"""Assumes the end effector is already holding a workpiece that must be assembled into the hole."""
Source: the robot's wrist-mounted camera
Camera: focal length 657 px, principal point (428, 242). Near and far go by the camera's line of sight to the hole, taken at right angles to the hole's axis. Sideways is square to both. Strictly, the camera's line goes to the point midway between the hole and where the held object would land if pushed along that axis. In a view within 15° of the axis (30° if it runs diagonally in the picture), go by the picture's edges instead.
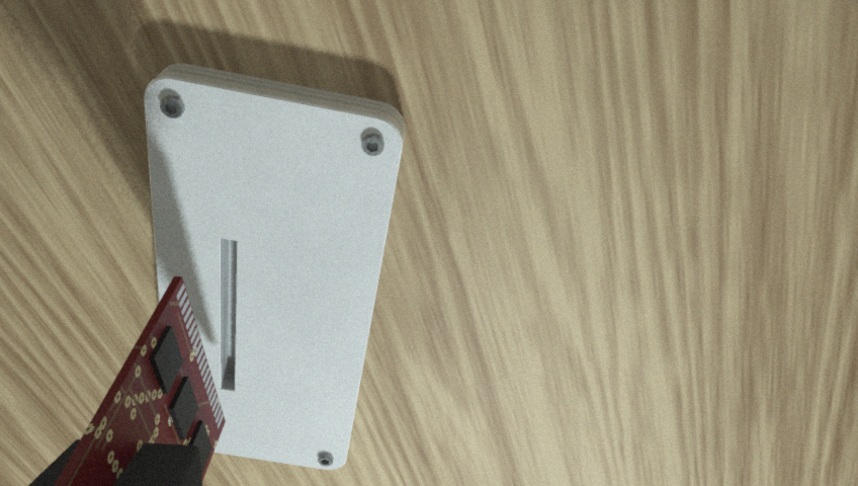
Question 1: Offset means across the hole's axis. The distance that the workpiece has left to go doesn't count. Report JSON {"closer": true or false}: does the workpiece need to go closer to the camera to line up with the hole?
{"closer": false}
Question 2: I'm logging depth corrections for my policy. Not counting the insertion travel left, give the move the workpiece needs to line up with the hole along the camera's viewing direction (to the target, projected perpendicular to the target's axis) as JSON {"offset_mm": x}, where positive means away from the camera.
{"offset_mm": 1.7}
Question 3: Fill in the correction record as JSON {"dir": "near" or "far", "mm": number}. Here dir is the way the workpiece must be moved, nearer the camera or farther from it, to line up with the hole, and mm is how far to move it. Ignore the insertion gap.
{"dir": "far", "mm": 1.7}
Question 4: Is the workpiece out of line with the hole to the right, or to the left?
left
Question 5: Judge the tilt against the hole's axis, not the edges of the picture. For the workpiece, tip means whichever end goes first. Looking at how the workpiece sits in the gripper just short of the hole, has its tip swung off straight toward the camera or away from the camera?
Its tip has swung 4° toward the camera.
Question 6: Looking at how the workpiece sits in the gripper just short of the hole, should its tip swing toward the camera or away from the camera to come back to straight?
Its tip should swing 4° away from the camera.
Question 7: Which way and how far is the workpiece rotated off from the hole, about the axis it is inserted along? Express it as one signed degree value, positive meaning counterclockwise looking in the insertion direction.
+10°
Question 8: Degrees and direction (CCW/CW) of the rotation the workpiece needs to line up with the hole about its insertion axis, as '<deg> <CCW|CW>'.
10 CW
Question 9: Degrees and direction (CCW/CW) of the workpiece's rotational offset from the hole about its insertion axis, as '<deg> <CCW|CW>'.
10 CCW
